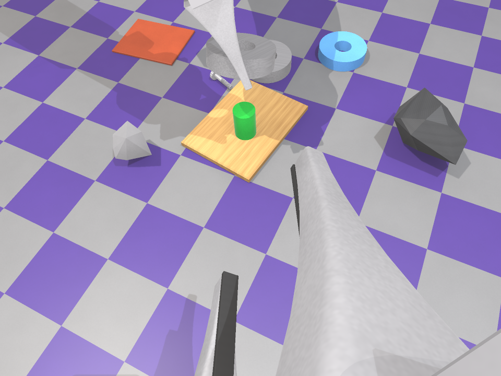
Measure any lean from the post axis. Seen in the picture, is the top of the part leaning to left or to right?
right

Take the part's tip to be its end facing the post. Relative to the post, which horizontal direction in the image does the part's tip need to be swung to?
Right

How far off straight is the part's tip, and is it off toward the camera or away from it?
17°, toward the camera

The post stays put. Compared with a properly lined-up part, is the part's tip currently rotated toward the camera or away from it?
The tip is rotated 17° toward the camera.
